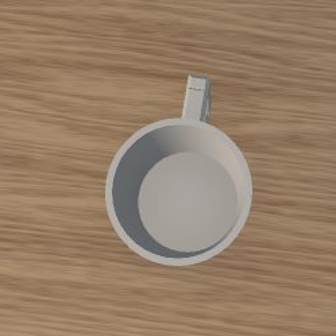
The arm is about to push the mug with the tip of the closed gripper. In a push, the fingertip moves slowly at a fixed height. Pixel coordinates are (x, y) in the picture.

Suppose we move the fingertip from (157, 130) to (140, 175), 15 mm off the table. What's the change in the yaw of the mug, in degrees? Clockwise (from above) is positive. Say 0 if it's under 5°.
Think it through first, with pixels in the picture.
In the picture, it goes mostly down.
The center of mass is at (186, 186). Projected to the push's height, it's at (188, 190).
The push's line passes left of the center of mass.
Pushing down, left of the center of mass, turns it counterclockwise.
Answer: -15
